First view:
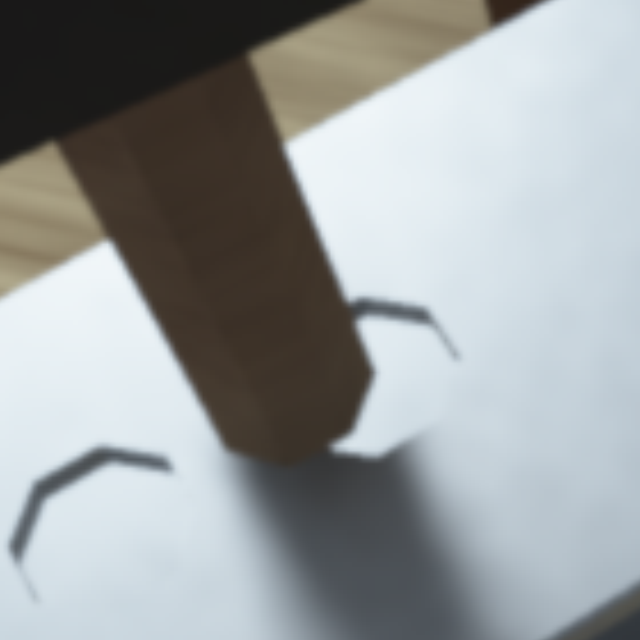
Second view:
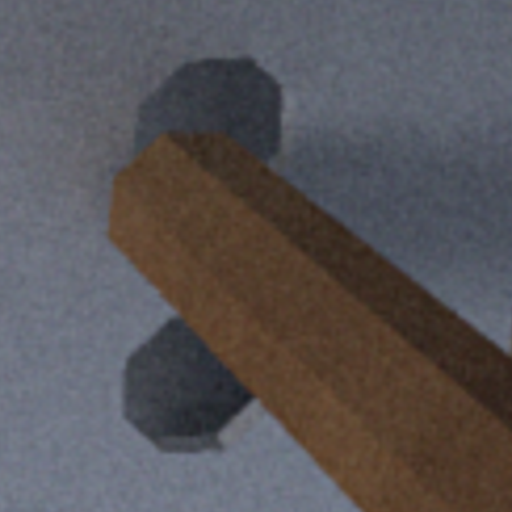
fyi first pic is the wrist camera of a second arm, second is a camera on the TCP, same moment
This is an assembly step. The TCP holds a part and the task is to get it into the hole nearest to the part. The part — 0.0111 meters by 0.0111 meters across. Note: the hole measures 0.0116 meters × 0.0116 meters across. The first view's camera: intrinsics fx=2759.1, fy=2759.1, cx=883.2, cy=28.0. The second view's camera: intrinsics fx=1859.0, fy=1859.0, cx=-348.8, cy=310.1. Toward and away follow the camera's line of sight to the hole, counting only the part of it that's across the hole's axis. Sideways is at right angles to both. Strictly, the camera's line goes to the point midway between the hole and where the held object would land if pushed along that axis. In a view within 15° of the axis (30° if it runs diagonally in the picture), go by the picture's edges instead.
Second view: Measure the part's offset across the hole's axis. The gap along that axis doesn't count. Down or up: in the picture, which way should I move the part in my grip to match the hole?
up
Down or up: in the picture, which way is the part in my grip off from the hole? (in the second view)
down
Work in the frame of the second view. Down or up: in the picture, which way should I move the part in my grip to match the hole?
up
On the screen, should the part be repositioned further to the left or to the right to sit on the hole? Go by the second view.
It should be repositioned further to the right.
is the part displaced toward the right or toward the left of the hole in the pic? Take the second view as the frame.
toward the left
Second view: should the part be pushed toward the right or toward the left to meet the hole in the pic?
toward the right
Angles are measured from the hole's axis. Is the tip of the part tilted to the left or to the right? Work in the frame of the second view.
The tip is tilted to the left.
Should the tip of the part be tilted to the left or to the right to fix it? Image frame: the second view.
The tip should be tilted to the right.
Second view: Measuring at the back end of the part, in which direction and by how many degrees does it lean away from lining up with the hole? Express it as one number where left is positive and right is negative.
-5.0°
